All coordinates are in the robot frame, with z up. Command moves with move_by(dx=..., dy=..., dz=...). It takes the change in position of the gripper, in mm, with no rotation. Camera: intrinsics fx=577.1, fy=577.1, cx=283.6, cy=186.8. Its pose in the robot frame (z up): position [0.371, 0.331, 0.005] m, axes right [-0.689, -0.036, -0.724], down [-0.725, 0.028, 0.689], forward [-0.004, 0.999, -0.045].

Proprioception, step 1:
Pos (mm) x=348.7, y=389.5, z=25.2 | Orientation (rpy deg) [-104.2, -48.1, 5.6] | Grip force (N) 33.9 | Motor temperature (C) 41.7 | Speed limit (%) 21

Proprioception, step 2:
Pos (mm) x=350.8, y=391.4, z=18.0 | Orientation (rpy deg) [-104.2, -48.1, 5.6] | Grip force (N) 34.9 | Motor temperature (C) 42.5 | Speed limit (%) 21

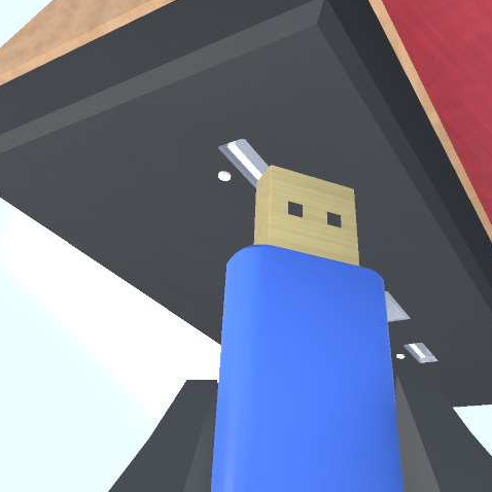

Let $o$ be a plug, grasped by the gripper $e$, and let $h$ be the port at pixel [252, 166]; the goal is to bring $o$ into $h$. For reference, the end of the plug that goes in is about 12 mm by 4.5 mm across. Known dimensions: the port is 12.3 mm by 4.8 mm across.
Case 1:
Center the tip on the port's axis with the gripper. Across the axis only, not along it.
move_by(dx=1.6, dy=9.6, dz=10.0)
